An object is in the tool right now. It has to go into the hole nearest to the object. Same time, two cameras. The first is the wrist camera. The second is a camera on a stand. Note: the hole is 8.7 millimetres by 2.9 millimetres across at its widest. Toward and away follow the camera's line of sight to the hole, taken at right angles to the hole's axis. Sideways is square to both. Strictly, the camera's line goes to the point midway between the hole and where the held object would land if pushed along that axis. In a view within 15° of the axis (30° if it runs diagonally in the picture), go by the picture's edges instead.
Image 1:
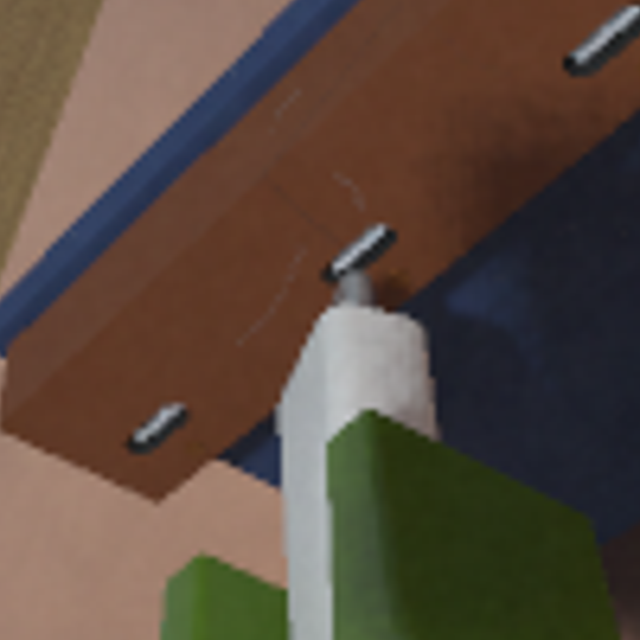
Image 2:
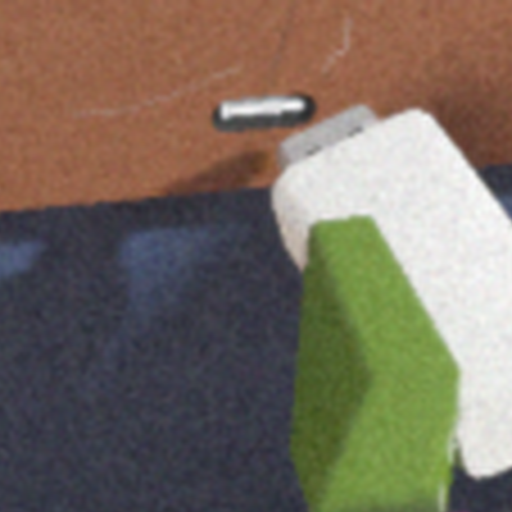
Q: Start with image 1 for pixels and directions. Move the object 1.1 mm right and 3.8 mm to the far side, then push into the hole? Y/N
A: No. Tilt the object's rear end 4° left and 6° to the far side, pivoting on its leading end. Twist it 18° clockwise, as seen from its rear end. Then make that move, and slide it straight in.
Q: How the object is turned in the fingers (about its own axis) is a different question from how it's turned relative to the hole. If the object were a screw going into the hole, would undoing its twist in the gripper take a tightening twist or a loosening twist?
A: It would take a tightening twist of 18 degrees.
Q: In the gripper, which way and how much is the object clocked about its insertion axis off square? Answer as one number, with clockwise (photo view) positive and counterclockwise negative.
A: -18°
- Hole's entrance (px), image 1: [359, 256]
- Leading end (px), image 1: [344, 306]
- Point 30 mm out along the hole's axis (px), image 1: [356, 553]
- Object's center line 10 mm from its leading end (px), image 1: [352, 395]
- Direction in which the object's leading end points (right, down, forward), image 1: [-0.01, -0.64, 0.77]
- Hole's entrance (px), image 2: [264, 113]
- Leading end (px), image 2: [323, 134]
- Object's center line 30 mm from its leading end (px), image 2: [477, 349]
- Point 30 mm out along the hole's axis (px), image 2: [360, 328]
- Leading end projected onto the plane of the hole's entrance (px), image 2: [295, 74]
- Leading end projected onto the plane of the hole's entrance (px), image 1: [346, 225]
